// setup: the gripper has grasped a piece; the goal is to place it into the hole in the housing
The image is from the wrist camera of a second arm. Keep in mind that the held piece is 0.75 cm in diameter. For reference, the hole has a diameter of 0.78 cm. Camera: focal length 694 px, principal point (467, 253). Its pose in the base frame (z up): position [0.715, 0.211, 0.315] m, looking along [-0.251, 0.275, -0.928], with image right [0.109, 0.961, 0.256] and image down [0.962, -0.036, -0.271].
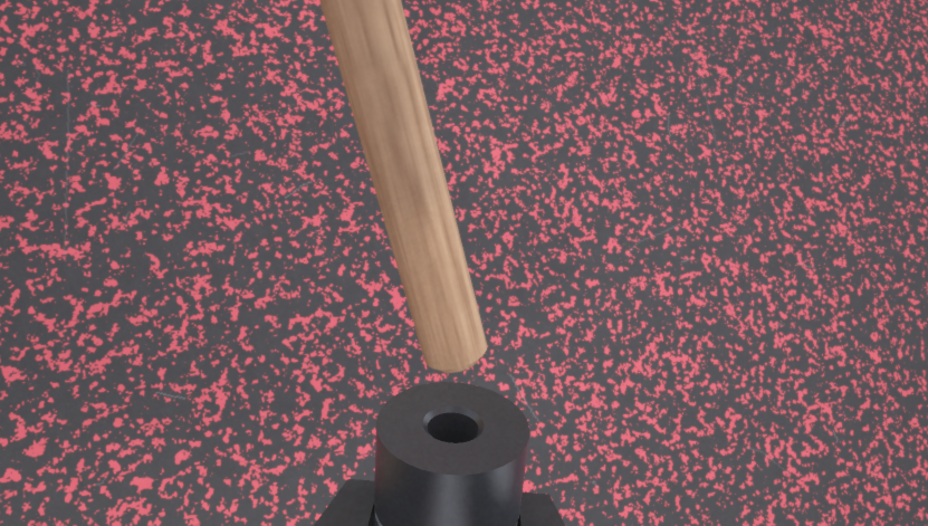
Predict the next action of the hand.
Tilt the piece's rear end 17° right, pivoting on its leading end. Shift the piece 16.4 mm away from the camera. Then slide it straight in.

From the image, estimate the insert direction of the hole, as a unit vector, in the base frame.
[0.79, 0.00, -0.61]

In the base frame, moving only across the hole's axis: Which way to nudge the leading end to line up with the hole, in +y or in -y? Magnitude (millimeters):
+y, 4.9 mm

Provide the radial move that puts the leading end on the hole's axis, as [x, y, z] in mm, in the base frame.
[-9.6, 4.9, -12.4]
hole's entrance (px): (453, 423)
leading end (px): (458, 360)
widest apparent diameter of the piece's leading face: 44 px
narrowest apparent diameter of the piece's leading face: 22 px
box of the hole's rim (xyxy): [427, 408, 478, 439]
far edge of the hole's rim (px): (454, 408)
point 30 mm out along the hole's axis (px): (467, 236)
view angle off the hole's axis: 54°
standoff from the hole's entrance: 20.6 mm
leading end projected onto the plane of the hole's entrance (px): (447, 500)
